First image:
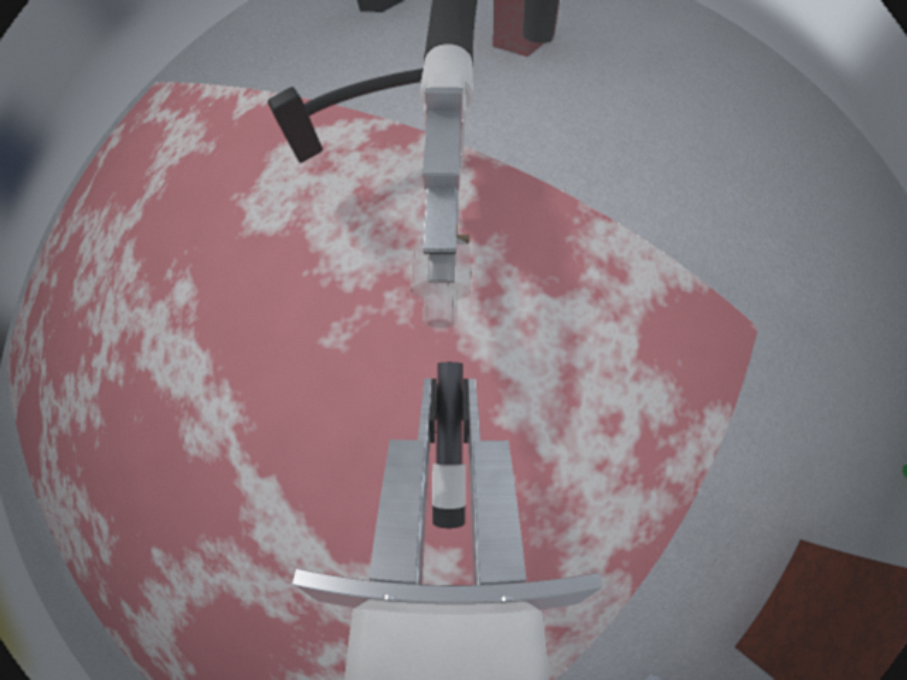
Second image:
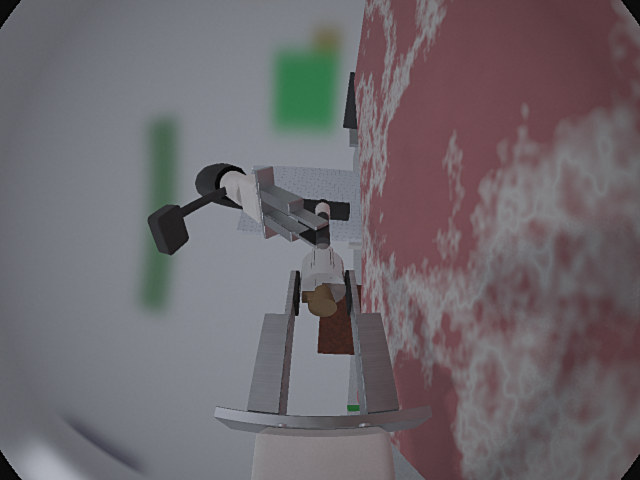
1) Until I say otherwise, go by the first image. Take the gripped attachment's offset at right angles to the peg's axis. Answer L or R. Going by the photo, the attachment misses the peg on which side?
L
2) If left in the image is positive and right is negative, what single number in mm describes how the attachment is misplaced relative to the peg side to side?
+5.7 mm
